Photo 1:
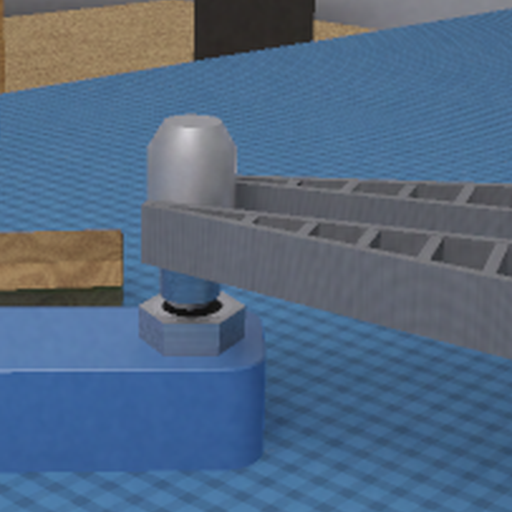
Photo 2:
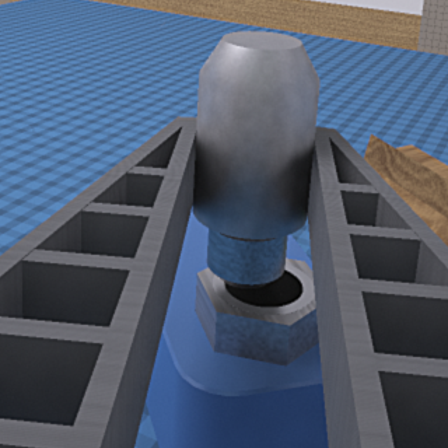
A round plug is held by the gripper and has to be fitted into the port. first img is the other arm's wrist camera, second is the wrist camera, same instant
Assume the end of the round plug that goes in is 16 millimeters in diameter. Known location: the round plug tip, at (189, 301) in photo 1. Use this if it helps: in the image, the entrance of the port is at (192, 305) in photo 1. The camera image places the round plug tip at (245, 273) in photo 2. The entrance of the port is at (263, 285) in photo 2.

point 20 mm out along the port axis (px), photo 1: (193, 234)
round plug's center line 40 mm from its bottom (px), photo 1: (192, 155)
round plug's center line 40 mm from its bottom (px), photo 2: (258, 86)
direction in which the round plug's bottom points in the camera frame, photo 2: [-0.05, 0.96, 0.27]
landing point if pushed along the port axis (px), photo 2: (244, 285)
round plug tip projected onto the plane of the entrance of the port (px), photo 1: (189, 311)
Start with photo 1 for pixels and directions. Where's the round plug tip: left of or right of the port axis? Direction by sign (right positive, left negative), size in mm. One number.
-0.7
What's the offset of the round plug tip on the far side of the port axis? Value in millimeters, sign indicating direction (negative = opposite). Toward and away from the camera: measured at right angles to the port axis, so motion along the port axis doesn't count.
-4.0
